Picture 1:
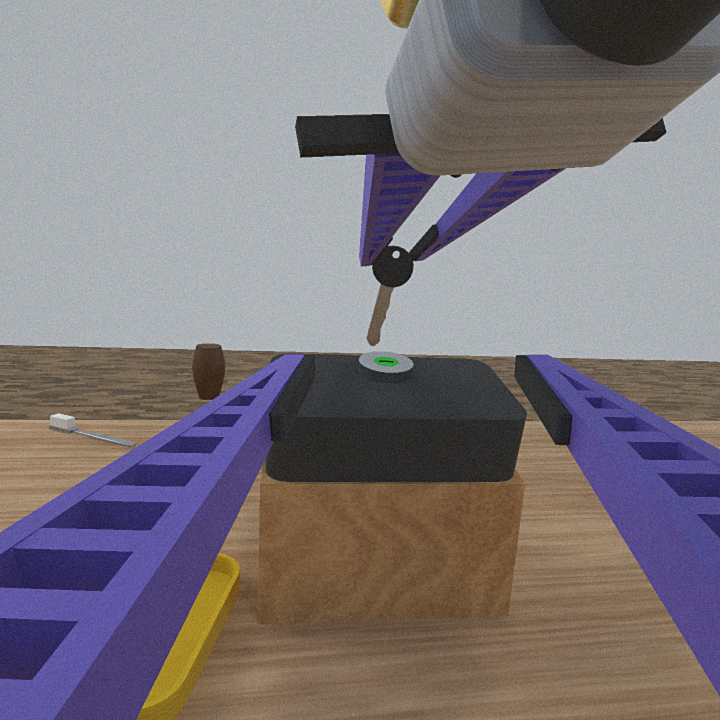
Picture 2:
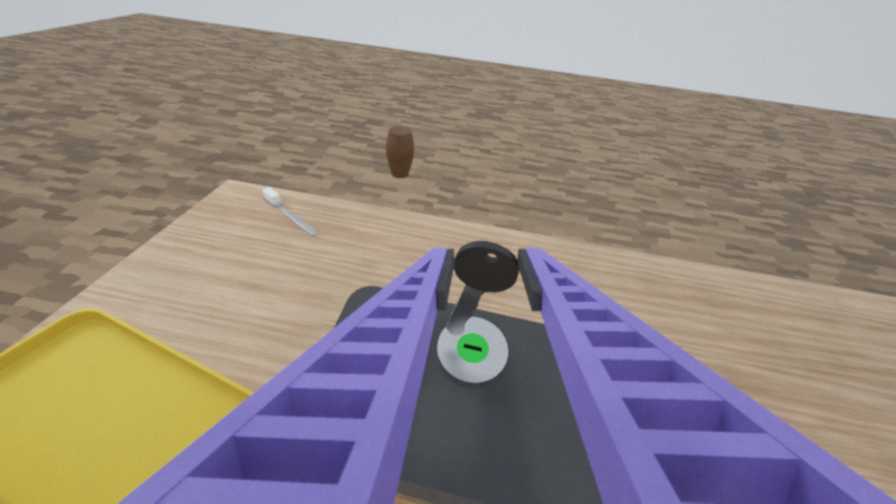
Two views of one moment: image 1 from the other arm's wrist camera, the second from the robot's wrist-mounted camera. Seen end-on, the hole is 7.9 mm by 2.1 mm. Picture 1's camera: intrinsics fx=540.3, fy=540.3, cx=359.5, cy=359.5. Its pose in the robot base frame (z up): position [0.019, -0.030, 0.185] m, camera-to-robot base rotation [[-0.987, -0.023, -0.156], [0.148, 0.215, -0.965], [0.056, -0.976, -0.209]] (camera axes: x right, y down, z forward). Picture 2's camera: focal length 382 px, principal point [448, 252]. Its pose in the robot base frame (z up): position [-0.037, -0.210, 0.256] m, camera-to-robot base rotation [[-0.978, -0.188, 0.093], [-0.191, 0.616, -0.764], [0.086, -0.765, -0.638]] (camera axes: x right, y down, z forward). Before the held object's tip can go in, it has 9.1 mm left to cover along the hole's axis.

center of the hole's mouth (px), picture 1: [386, 361]
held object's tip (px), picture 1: [371, 345]
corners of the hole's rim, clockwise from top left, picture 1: [378, 360], [393, 360], [393, 362], [379, 362]
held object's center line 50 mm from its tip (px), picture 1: [396, 253]
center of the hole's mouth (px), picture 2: [472, 347]
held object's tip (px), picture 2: [453, 332]
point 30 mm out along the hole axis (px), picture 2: [480, 309]
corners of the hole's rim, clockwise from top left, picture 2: [464, 343], [482, 347], [481, 352], [463, 347]
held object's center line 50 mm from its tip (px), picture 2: [492, 253]
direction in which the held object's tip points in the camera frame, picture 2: [-0.23, 0.64, 0.73]
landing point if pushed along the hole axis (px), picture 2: [452, 343]
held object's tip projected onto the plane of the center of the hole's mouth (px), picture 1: [370, 361]

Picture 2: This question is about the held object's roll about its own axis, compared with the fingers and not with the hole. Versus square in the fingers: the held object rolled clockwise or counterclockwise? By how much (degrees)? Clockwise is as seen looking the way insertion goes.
clockwise, 12°

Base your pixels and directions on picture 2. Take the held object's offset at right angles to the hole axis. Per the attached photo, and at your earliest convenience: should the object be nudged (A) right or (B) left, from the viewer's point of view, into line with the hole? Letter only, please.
A

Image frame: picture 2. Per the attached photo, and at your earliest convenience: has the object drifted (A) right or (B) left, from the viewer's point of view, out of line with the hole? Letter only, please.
B

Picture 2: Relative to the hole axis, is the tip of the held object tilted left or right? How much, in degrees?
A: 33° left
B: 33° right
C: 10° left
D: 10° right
C

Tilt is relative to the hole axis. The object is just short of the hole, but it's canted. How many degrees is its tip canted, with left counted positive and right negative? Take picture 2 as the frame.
+10°

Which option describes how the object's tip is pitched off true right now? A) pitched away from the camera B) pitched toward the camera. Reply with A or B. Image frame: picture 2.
B

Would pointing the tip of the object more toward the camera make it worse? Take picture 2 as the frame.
Yes

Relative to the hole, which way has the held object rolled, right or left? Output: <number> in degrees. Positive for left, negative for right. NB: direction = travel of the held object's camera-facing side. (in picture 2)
2

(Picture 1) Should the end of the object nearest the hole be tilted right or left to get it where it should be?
right

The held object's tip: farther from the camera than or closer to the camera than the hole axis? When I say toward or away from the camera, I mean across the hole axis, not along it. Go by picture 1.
closer

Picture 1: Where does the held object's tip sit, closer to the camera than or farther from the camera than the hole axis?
closer
